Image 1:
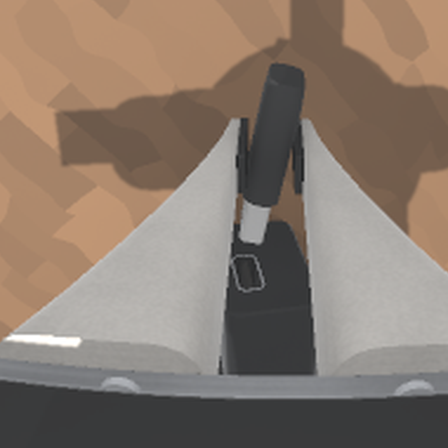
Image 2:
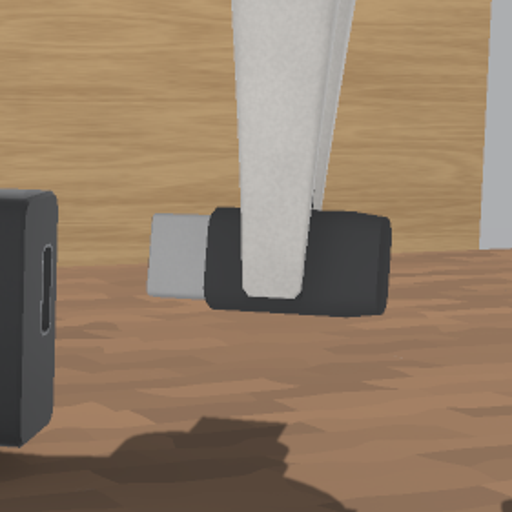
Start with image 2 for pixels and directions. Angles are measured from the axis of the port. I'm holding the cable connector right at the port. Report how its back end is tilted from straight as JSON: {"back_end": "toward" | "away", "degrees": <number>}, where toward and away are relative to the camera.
{"back_end": "toward", "degrees": 11.5}
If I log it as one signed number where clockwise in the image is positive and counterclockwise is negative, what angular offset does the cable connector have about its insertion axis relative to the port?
11.6°
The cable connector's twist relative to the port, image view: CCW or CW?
CW
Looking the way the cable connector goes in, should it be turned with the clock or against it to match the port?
Against it
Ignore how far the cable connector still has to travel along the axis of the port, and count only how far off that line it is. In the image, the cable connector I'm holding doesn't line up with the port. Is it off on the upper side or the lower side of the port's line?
upper
